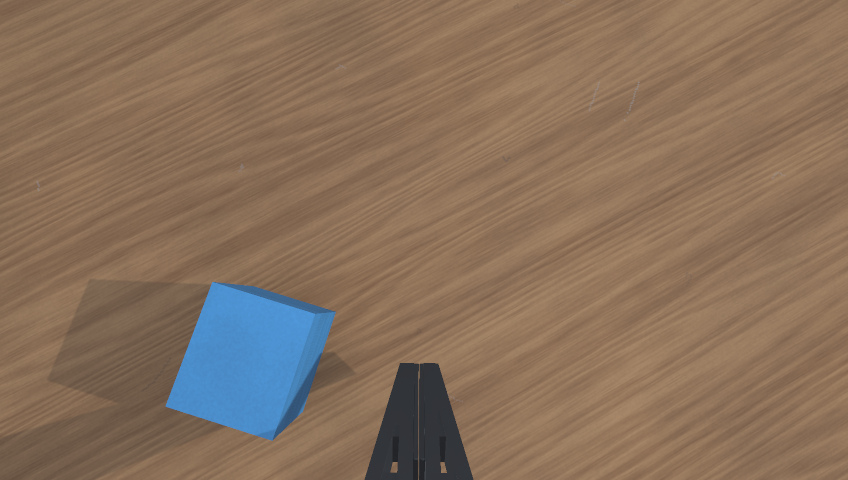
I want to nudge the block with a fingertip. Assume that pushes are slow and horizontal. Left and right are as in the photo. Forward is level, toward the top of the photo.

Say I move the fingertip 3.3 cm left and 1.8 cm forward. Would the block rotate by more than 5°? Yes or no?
Yes
